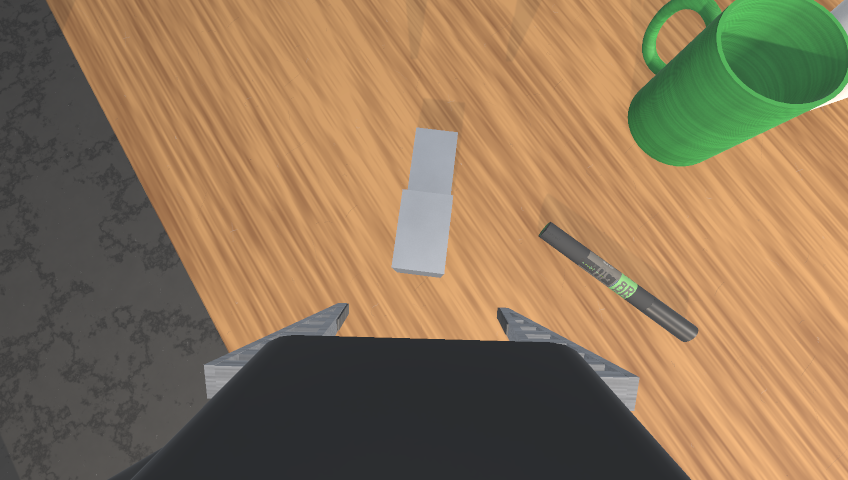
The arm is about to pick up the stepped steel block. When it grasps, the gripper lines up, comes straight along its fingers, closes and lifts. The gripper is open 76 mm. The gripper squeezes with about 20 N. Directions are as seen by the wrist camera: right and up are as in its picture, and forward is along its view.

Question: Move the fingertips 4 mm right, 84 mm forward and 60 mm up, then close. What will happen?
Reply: It's held firmly, and lifts cleanly.

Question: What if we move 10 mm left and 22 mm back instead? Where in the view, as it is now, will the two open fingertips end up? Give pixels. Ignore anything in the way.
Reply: (316, 318) and (486, 323)

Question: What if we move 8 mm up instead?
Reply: (349, 292) and (497, 296)

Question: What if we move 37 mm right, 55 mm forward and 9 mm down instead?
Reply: (421, 305) and (533, 308)

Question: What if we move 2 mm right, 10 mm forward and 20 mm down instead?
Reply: (355, 341) and (495, 345)
